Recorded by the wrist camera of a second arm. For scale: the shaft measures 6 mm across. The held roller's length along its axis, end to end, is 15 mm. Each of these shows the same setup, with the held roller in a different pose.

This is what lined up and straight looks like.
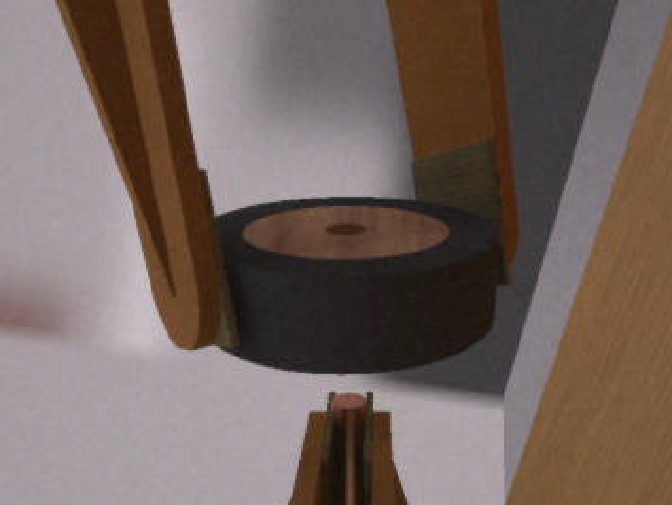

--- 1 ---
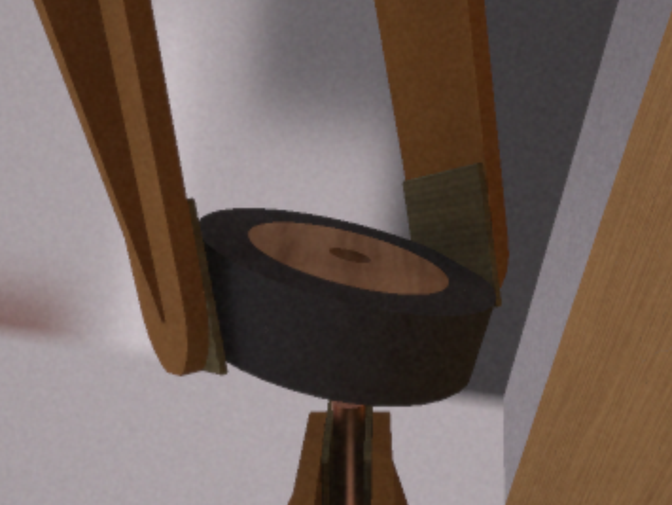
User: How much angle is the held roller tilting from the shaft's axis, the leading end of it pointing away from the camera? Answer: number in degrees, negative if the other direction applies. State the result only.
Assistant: -1.1
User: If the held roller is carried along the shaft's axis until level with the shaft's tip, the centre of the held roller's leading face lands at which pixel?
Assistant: (331, 405)
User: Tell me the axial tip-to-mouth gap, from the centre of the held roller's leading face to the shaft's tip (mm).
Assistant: 12.7

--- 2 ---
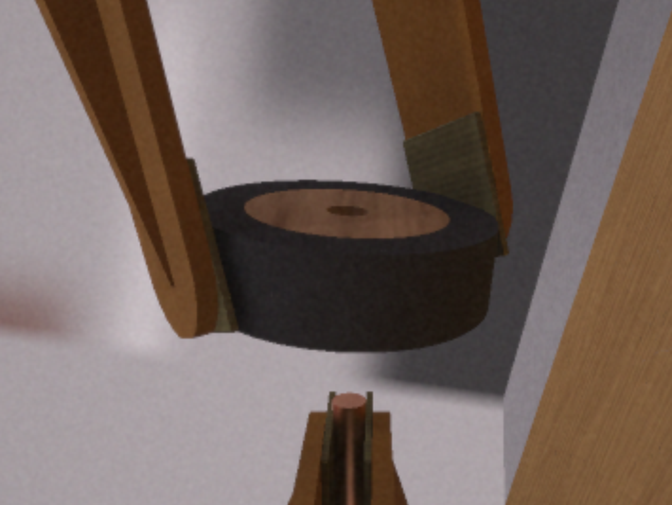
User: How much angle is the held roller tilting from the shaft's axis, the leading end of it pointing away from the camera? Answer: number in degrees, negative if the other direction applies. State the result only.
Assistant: 0.0
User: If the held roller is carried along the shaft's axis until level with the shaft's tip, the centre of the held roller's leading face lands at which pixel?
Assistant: (344, 395)
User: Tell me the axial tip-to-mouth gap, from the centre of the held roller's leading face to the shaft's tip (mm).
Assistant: 18.8

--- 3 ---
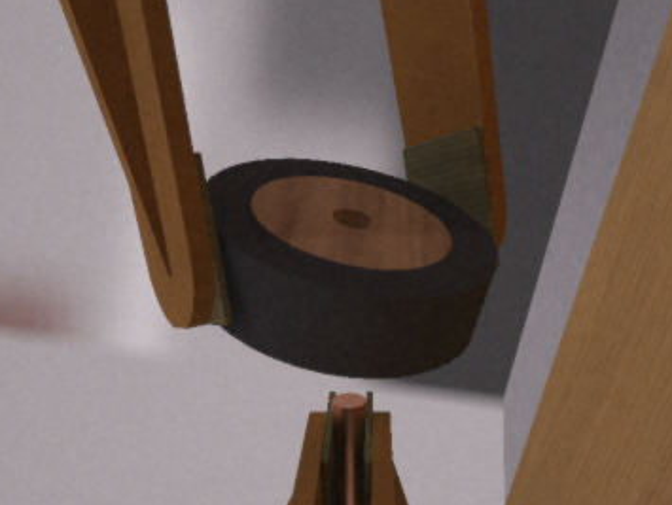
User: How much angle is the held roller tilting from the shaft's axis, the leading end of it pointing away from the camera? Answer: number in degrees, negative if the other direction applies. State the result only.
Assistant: 10.5
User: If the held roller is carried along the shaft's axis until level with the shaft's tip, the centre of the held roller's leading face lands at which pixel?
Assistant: (337, 389)
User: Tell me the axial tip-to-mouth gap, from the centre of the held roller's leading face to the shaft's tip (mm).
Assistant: 18.1

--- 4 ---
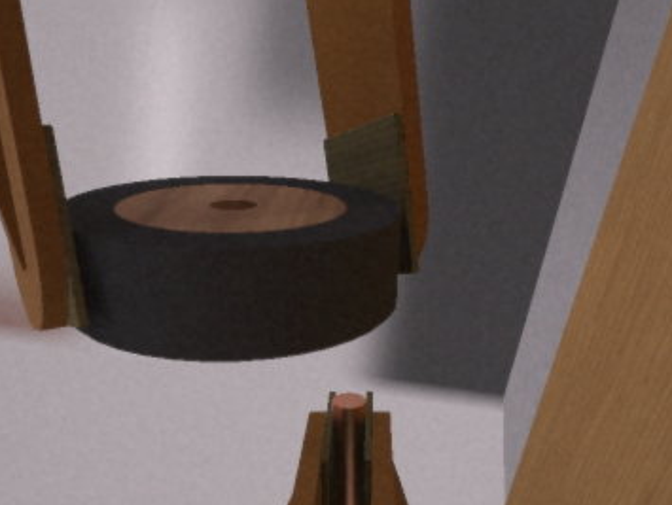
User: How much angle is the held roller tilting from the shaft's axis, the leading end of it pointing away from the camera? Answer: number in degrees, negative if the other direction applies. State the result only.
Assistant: -0.7
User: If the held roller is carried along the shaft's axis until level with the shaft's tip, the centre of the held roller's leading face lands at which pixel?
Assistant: (246, 428)
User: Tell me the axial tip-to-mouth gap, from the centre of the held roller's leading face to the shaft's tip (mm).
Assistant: 22.4

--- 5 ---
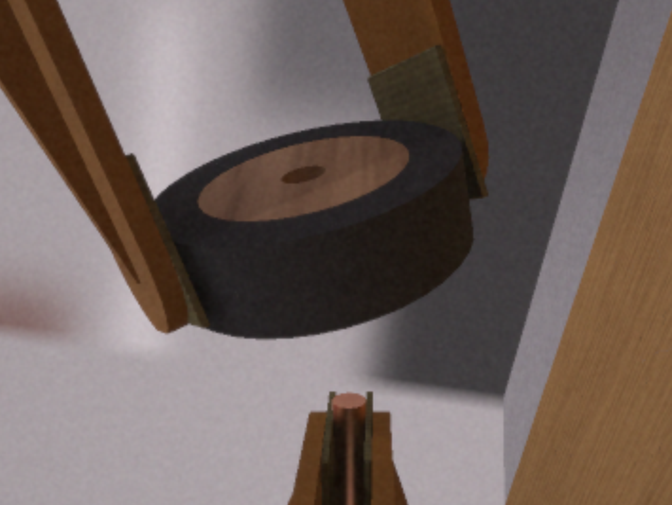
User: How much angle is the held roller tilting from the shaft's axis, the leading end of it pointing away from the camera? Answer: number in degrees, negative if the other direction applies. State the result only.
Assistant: 8.4
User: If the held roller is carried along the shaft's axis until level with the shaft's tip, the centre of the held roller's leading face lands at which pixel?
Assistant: (328, 400)
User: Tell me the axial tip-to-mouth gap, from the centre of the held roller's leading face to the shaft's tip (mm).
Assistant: 25.9

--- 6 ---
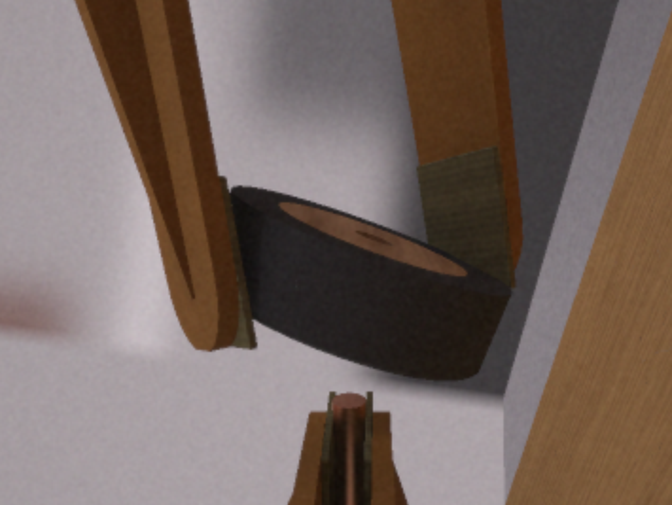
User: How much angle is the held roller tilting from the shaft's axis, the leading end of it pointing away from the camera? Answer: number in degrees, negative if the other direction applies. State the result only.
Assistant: -7.3
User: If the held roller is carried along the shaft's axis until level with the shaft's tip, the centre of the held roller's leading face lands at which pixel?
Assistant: (345, 397)
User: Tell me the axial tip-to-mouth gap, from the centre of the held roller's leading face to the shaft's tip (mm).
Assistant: 14.9

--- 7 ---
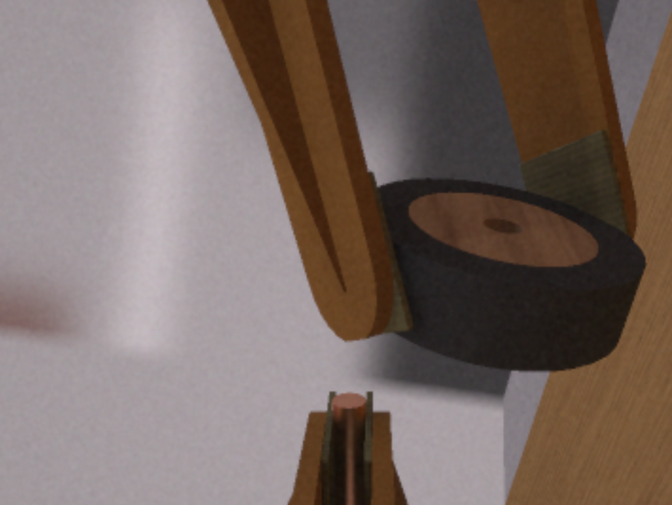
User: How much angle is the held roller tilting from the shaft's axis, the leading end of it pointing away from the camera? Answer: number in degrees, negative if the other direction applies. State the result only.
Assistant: 5.6
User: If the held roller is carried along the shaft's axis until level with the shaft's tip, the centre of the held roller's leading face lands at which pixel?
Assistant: (479, 376)
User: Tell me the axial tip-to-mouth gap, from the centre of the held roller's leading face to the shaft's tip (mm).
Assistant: 14.8
